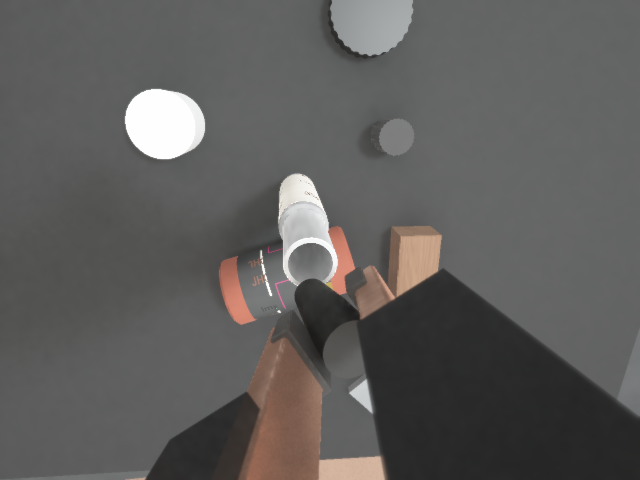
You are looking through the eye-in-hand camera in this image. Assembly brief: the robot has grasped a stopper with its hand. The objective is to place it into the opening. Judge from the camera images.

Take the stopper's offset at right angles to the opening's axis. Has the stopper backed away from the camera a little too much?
Yes
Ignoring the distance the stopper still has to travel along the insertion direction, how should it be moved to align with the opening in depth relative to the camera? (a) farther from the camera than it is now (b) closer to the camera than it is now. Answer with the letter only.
b
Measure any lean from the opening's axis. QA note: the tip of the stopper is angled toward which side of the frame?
Left
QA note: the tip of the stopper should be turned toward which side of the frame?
Right
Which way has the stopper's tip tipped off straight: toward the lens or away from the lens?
Away from the lens, by 3°.
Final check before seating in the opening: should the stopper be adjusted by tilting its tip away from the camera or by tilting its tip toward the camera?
It should be adjusted by tilting its tip 3° toward the camera.
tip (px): (310, 294)
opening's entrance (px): (310, 264)
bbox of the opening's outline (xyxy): [287, 242, 332, 284]
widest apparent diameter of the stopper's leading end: 34 px
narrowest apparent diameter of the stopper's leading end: 30 px
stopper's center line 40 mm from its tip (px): (350, 346)
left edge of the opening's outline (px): (288, 267)
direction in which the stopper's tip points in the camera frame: [-0.30, -0.21, 0.93]
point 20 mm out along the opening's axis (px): (314, 287)
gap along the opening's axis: 3.4 mm
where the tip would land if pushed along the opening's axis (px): (310, 290)
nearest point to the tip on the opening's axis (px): (311, 267)
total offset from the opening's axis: 11.0 mm
